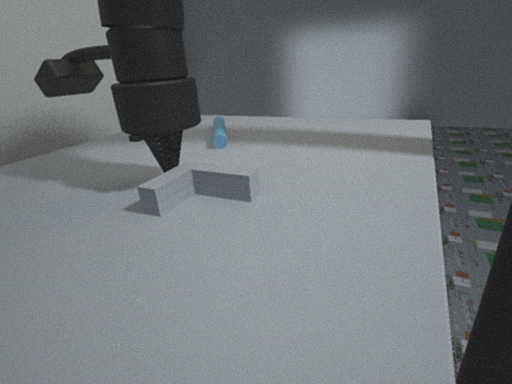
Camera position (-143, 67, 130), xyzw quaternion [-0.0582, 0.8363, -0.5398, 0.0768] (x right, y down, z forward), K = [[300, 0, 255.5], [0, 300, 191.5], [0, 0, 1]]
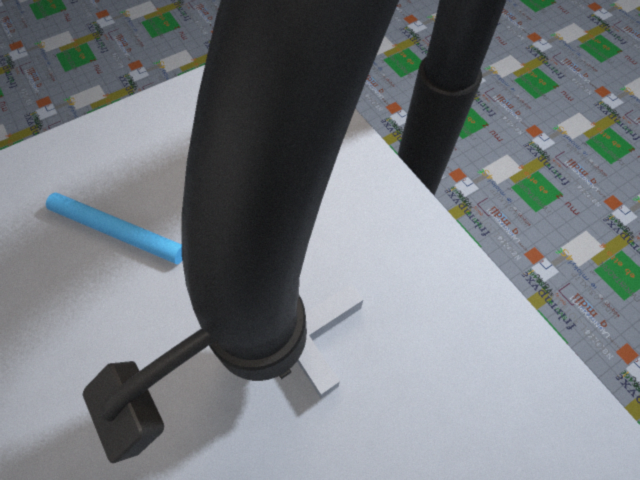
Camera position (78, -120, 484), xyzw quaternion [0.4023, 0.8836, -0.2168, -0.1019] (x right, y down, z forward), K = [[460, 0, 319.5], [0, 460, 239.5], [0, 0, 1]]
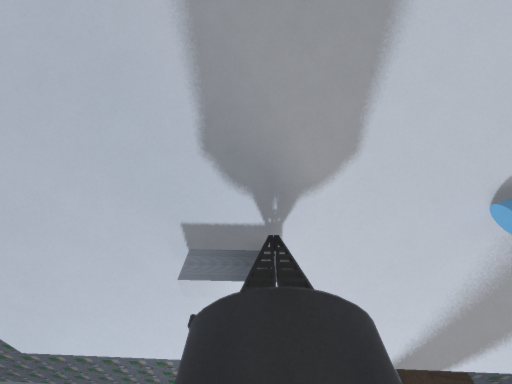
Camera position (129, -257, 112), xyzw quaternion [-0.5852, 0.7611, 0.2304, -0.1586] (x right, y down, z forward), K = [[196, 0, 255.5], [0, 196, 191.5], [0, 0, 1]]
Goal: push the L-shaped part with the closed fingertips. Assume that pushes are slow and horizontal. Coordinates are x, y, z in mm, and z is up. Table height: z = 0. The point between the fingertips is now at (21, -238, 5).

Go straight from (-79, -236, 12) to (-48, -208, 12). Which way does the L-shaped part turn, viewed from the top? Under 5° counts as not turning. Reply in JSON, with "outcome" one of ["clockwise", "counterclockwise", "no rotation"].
{"outcome": "clockwise"}
